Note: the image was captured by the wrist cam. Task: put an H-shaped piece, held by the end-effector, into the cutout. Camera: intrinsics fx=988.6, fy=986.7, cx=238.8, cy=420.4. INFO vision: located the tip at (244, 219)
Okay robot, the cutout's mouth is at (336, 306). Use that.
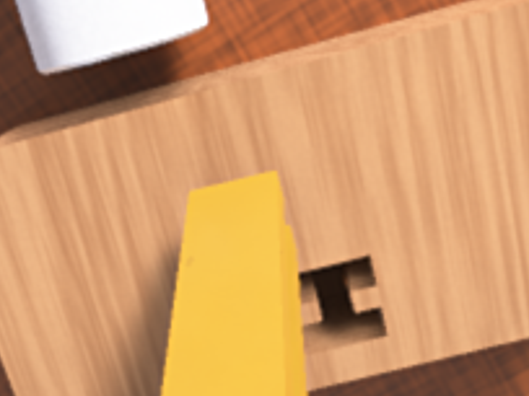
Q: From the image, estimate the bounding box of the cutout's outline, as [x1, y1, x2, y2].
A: [285, 256, 386, 354]
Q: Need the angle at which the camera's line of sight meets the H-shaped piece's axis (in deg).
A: 25 degrees
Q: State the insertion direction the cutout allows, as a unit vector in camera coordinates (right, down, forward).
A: [0.00, -0.41, 0.91]
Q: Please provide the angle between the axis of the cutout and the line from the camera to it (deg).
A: 18 degrees
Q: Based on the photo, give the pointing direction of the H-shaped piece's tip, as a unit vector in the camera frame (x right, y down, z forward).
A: [0.01, -0.59, 0.80]
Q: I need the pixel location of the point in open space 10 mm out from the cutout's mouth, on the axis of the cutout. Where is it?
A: (342, 326)
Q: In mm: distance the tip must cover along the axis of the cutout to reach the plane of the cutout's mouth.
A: 6.4 mm
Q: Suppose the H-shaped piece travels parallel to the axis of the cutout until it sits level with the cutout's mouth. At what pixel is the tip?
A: (243, 210)
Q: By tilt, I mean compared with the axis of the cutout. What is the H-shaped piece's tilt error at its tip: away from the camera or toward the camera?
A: The tip is off by 12° toward the camera.
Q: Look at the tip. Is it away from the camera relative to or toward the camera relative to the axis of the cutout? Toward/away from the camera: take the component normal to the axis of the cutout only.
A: toward
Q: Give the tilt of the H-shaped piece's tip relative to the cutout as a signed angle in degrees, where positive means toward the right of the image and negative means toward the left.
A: +4°
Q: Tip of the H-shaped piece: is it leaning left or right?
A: Right.
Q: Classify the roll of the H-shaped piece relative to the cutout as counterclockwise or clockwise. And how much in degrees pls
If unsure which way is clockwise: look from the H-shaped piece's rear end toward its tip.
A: 0 degrees
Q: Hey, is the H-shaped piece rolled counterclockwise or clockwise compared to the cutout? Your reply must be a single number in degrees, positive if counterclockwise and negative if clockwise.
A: 0
